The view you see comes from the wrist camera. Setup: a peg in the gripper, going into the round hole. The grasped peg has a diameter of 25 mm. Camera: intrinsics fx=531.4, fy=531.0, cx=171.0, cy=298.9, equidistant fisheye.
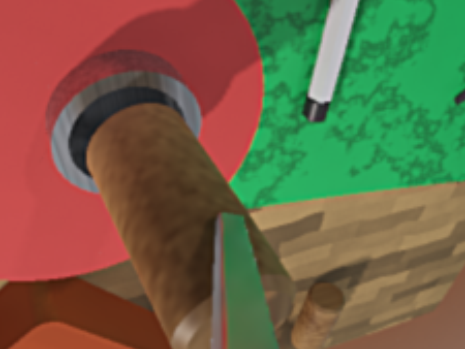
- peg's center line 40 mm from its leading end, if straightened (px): (190, 272)
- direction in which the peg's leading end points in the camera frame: [-0.38, -0.77, 0.50]
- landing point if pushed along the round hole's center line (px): (132, 135)
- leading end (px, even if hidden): (135, 142)

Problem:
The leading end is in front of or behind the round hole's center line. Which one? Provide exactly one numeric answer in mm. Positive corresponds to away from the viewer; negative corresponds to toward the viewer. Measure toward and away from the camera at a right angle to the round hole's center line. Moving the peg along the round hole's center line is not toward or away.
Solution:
0.0
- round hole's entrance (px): (128, 137)

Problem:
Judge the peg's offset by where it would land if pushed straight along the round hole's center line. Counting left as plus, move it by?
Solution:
1.1 mm

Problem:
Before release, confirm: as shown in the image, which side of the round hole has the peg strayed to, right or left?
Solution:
Right
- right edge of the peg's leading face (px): (175, 124)
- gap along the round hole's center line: 2.9 mm

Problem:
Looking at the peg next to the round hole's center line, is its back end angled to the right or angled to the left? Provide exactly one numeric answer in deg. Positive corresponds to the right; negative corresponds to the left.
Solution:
5

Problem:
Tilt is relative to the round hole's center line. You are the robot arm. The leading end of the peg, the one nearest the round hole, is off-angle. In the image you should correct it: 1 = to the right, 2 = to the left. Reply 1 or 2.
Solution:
1
